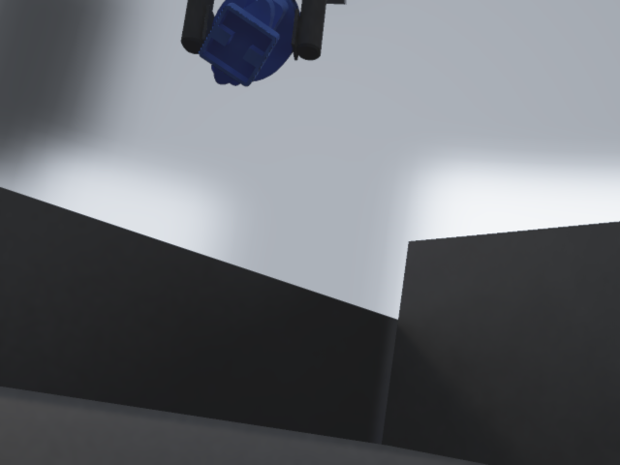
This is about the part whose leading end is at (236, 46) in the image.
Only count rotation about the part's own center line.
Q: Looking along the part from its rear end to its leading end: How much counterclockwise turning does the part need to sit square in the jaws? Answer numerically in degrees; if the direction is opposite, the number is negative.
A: -31
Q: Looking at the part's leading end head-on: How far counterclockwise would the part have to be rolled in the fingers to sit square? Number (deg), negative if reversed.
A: 31
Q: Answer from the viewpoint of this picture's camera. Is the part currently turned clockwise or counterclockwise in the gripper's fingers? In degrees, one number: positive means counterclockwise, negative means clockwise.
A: -31
